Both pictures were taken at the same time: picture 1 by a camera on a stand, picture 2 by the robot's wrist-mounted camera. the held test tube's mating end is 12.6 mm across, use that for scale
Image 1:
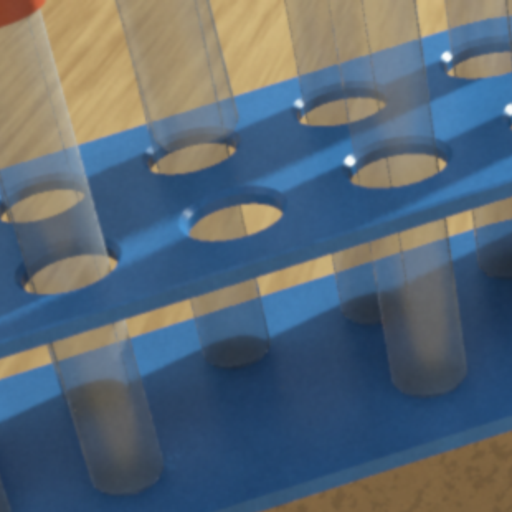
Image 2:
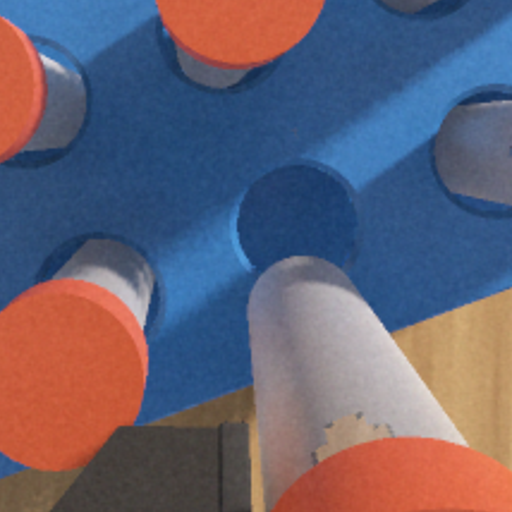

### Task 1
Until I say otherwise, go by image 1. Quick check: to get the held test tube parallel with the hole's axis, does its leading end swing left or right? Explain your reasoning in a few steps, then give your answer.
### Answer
Leading end at [197, 132]
10 mm back along its center line: [181, 70]
If it were straight, that would be at [183, 69]
The difference has a component of 2.6 px left
At about 7.09 px/mm, that's 2.6 / 7.09 = 0.4 mm
Its tail end leans asin(0.4 / 10) = 2° that way, so its leading end points right
Final answer: left
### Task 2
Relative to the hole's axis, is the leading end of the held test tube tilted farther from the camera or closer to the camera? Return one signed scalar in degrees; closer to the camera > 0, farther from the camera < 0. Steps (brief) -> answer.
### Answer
If it were straight, the held test tube would be seen about 66° from end-on
It's seen about 66° from end-on
Its tail end leans 66 - 66 = 0°
Final answer: 0
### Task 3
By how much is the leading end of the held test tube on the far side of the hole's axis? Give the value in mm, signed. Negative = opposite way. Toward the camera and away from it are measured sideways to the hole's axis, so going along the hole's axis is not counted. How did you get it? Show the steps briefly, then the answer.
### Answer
Leading end at [197, 132], hole at [232, 212]
Gap along the axis ≈ 17.8 mm
Pushed straight in, it lands at [222, 239]
Its miss has a component of 23.5 px closer to the camera
Scale that way ≈ 3.0 px/mm
Offset = 23.5 / 3.0 = 7.8 mm
Final answer: -7.8
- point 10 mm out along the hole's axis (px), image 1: [220, 154]
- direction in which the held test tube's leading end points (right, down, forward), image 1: [0.27, 0.80, 0.53]
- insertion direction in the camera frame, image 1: [0.24, 0.81, 0.53]
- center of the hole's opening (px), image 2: [297, 225]
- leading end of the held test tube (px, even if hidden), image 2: [303, 310]
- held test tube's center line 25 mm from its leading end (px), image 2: [319, 354]
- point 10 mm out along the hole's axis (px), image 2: [305, 232]
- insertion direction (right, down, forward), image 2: [0.02, 0.03, 1.00]
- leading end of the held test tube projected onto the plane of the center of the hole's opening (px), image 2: [290, 290]
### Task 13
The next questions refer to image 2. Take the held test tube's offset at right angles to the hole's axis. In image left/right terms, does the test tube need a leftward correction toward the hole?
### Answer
No
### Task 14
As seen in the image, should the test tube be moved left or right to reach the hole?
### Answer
Right
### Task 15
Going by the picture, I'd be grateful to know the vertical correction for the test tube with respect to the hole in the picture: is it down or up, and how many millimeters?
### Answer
Up, 8.2 mm
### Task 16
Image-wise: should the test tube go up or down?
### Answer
Up
